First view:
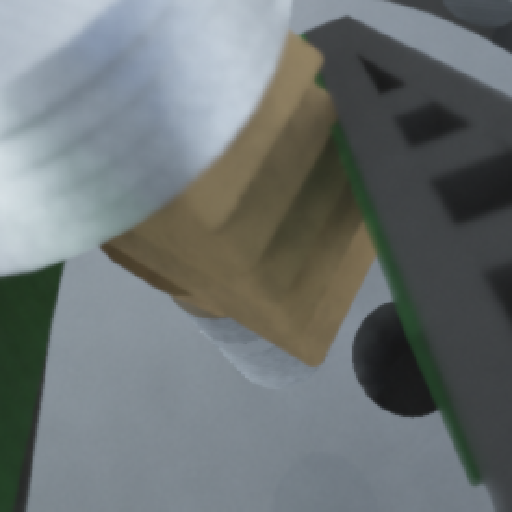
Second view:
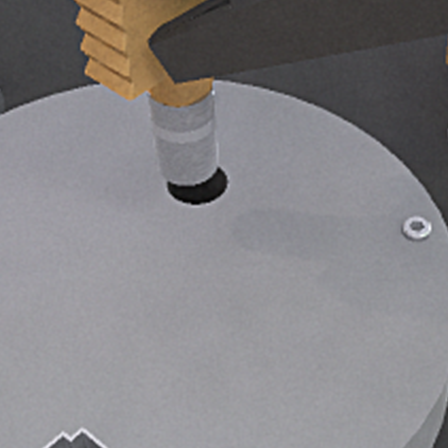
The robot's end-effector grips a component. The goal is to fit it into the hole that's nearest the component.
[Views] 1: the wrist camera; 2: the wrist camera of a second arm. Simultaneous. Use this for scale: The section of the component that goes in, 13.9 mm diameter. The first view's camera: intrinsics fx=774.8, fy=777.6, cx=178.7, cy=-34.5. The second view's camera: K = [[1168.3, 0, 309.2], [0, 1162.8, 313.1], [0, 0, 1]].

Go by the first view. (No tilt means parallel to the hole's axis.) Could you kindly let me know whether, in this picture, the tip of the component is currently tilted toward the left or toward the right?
The tip is tilted toward the left.

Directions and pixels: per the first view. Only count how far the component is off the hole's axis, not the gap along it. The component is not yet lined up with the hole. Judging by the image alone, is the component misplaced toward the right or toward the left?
Toward the left

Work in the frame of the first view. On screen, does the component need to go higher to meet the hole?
Yes

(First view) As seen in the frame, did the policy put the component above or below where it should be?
Below

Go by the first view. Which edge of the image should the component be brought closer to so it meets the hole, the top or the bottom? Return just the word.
top
